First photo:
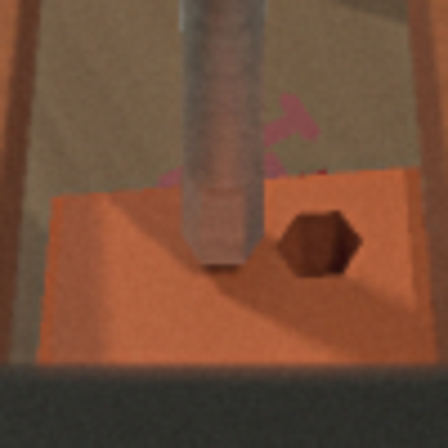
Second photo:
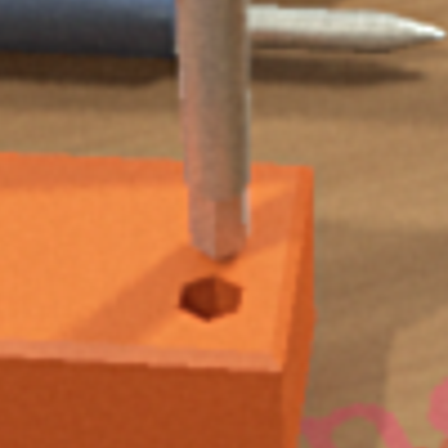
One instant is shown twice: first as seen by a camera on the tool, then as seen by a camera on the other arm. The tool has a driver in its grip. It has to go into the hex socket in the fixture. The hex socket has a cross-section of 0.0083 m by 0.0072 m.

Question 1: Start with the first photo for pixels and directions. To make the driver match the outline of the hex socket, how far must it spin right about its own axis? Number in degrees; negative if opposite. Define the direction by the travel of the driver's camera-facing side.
-0.4

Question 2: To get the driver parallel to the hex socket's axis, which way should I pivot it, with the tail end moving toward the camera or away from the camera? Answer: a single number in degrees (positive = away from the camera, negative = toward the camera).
-1.2

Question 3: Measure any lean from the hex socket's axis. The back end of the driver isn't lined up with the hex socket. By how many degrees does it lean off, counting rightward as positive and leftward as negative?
+6.9°

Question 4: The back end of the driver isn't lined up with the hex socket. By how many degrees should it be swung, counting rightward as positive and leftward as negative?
-6.9°

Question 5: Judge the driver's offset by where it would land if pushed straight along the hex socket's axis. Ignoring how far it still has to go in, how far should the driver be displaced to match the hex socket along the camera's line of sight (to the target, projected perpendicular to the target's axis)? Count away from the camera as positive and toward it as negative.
-1 mm

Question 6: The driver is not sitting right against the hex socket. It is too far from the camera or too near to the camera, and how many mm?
Too far from the camera, by 1 mm.
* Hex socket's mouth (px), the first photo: [318, 244]
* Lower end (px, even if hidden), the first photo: [222, 239]
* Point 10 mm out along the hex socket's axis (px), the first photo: [307, 165]
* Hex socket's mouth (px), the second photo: [210, 298]
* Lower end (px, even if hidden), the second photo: [219, 237]
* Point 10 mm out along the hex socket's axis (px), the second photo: [206, 231]
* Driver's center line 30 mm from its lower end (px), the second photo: [213, 42]
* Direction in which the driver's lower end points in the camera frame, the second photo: [0.03, 0.53, 0.85]
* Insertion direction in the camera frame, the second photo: [0.05, 0.62, 0.78]
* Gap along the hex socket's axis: 2 mm
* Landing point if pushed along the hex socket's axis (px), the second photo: [220, 247]
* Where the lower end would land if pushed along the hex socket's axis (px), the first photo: [224, 251]
